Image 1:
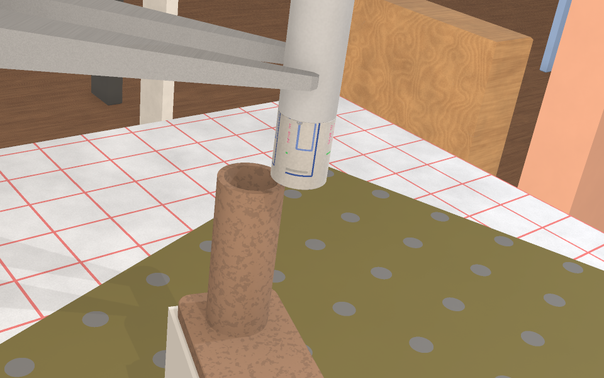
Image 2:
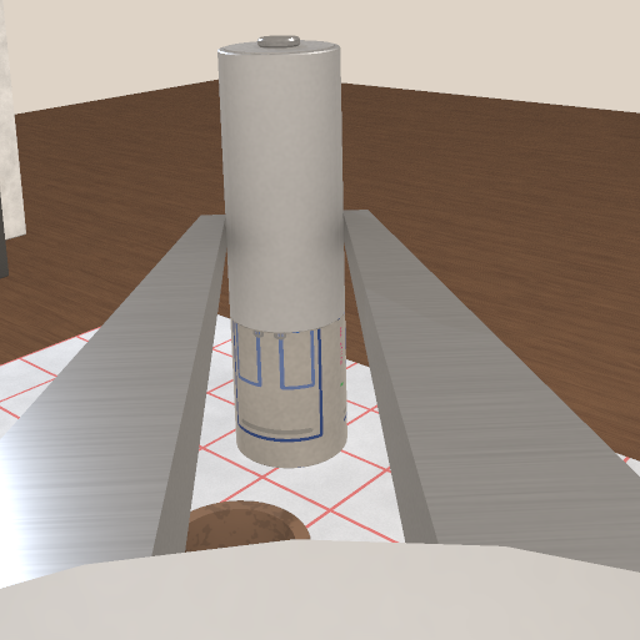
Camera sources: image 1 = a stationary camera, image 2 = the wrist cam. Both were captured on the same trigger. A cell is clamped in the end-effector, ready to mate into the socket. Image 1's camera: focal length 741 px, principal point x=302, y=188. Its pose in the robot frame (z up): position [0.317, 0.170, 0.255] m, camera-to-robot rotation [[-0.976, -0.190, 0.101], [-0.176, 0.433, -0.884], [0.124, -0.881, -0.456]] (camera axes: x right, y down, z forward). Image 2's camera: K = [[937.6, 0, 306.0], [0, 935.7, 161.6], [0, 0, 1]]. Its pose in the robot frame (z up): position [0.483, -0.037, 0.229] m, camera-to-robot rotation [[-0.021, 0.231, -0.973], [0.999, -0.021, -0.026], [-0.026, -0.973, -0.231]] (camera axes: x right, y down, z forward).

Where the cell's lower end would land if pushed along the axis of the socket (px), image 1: x=295, y=198
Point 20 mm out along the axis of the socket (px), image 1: x=257, y=123
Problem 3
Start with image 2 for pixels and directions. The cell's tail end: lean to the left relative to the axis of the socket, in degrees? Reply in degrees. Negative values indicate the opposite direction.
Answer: 0
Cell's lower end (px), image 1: x=298, y=177
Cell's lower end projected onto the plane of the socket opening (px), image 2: x=293, y=481
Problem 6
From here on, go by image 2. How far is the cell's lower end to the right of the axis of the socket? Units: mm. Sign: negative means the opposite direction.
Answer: 10
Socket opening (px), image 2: x=233, y=546
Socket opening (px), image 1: x=251, y=177
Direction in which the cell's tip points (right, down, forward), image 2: [0.03, 0.97, 0.23]
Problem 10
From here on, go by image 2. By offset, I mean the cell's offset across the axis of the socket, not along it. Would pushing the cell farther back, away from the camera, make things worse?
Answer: Yes
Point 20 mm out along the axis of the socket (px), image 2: x=226, y=424
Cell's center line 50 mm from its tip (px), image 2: x=282, y=144
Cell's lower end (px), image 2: x=291, y=439
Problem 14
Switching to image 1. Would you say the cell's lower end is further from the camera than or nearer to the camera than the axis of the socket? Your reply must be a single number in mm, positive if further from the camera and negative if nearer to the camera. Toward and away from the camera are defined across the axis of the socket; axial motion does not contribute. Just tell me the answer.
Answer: -11
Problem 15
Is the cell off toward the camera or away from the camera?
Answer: toward the camera
